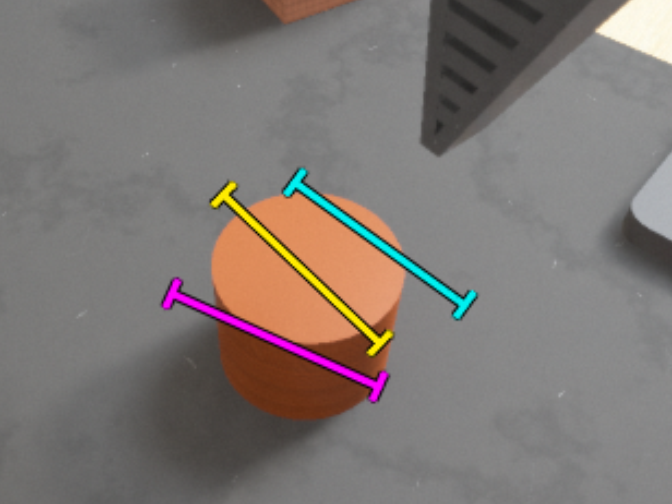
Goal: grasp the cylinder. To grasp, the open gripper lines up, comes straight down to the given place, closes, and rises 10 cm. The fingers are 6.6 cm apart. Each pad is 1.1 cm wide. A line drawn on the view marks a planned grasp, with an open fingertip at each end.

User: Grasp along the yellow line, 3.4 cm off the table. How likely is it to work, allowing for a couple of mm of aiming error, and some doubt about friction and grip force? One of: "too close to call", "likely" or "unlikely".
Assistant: likely
